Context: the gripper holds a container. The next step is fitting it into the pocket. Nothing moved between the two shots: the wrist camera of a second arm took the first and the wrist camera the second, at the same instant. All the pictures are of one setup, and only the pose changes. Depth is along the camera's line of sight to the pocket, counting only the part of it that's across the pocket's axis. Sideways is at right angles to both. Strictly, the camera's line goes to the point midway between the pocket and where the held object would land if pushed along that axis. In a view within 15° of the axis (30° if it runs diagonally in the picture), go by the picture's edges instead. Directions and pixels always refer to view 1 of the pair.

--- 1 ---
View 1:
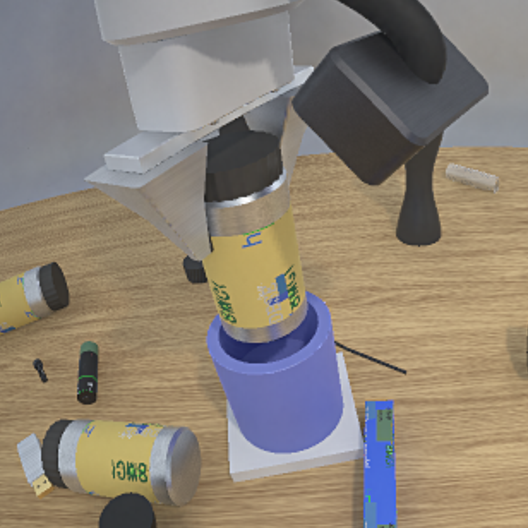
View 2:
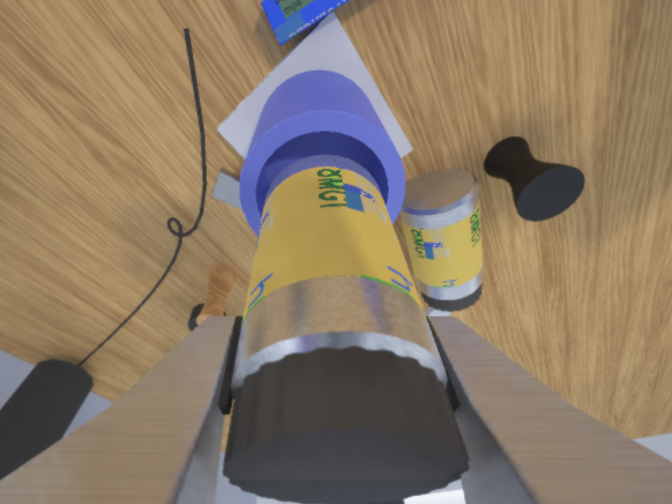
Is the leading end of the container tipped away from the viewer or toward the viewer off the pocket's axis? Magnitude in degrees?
0°
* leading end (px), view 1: (265, 315)

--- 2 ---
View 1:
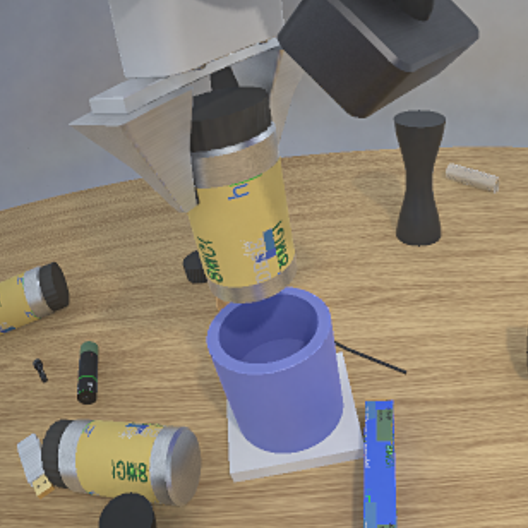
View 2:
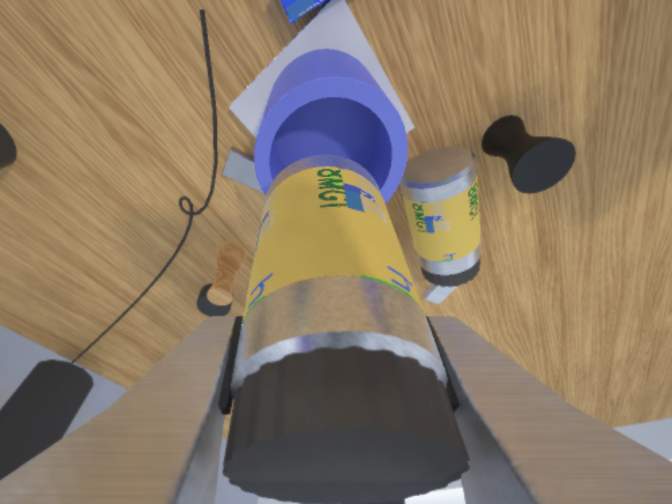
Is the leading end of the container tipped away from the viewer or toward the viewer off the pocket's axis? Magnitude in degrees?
0°
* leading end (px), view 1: (253, 277)

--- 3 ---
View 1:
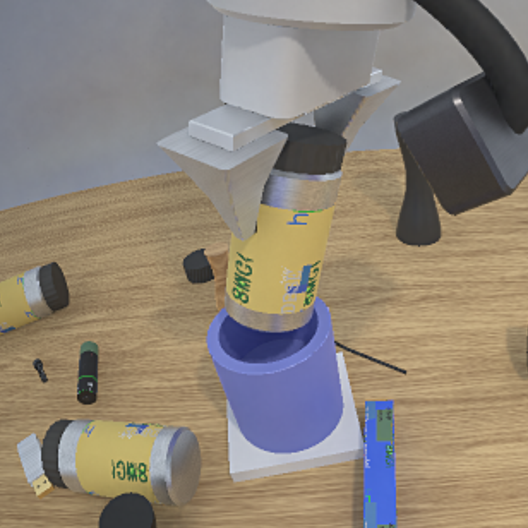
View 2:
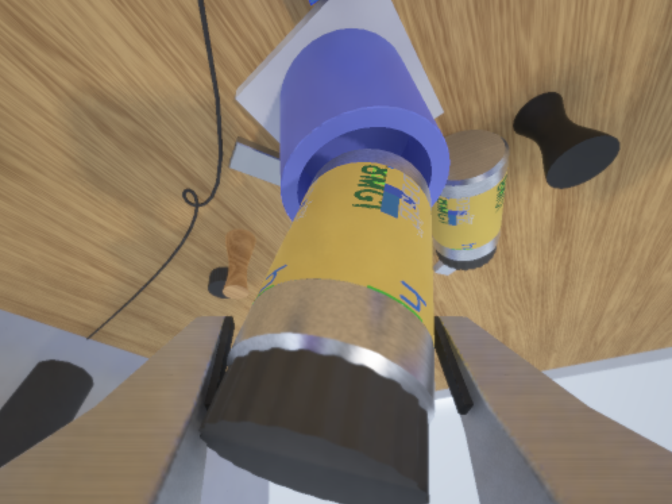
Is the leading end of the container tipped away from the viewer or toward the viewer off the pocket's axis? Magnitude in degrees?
toward, 6°
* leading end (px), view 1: (268, 310)

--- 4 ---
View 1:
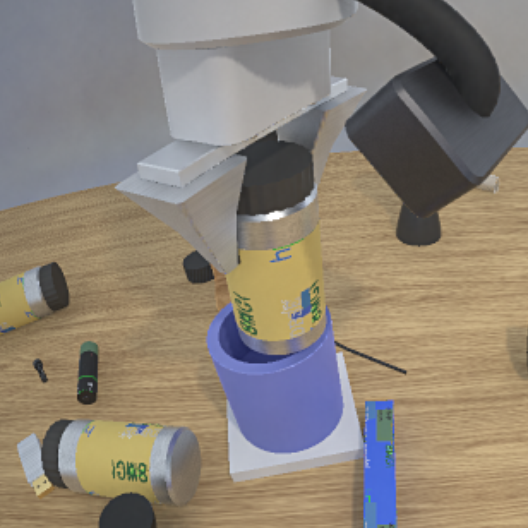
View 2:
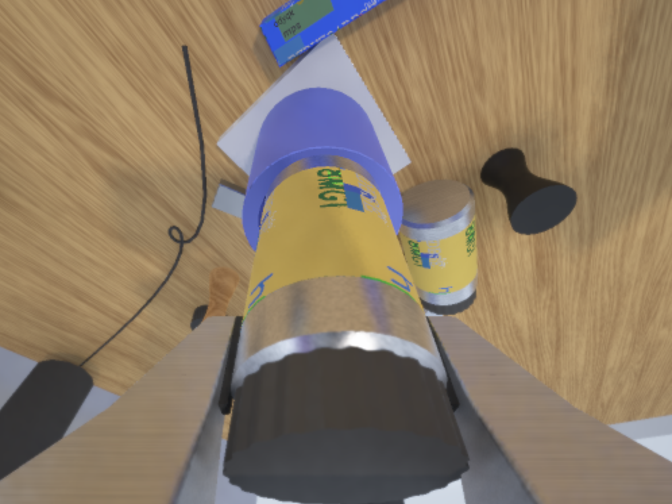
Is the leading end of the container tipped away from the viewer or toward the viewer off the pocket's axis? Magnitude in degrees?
away, 2°
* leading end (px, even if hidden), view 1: (282, 325)

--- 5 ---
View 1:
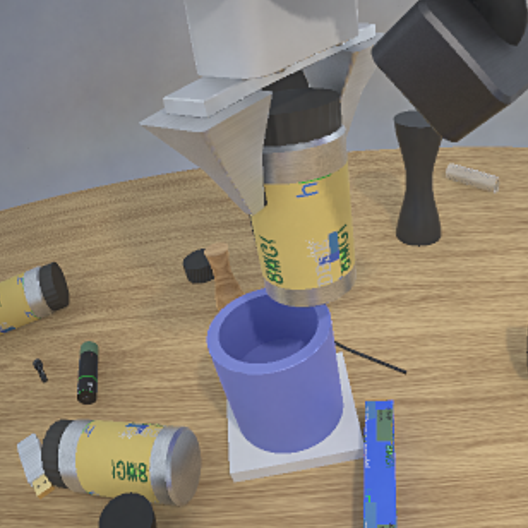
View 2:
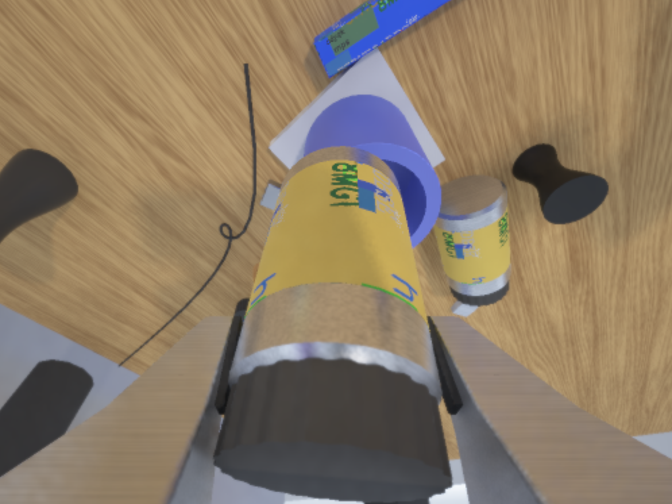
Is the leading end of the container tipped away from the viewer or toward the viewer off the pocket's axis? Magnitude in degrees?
toward, 4°
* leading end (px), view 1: (311, 282)

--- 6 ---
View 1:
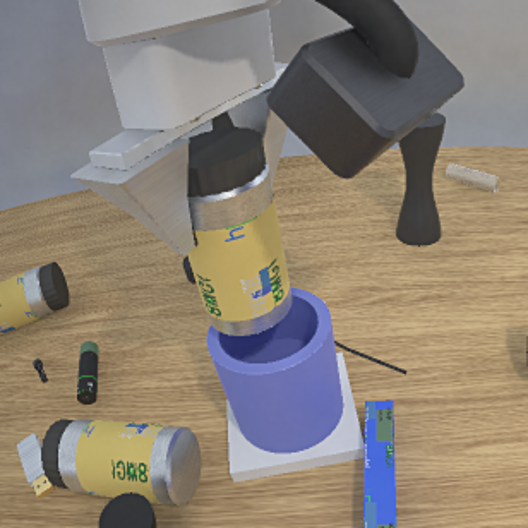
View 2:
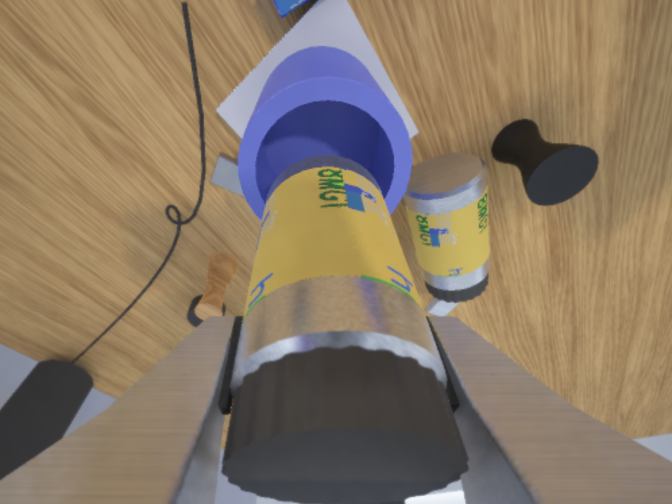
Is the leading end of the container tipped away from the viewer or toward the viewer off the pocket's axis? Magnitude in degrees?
0°
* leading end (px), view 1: (250, 308)
